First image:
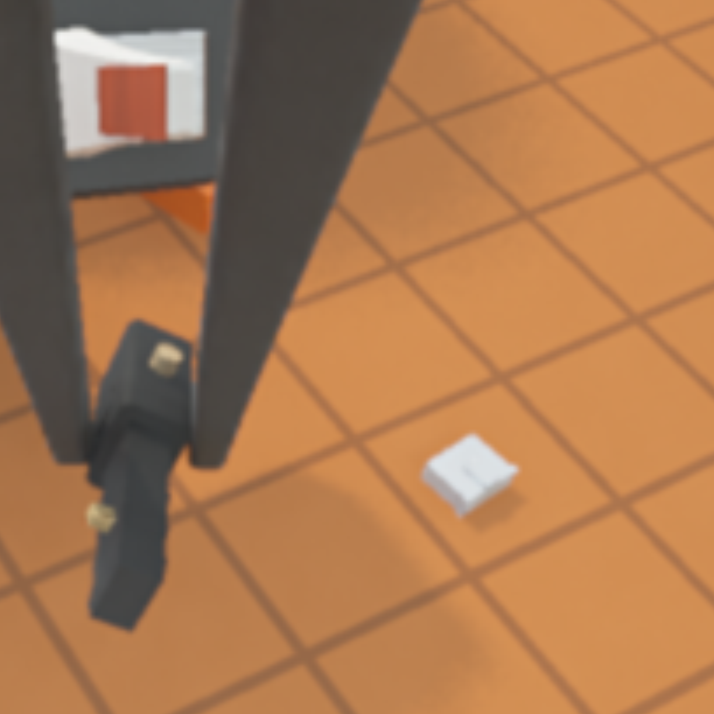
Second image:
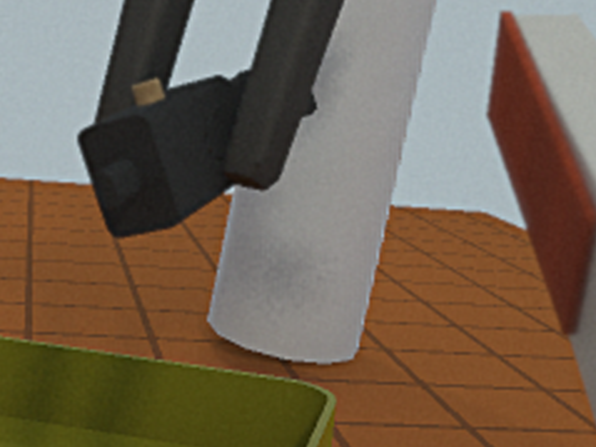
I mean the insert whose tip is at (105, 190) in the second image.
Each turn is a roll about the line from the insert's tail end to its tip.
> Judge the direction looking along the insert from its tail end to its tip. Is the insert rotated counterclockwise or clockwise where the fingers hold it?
Clockwise

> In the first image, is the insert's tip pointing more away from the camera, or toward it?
Away
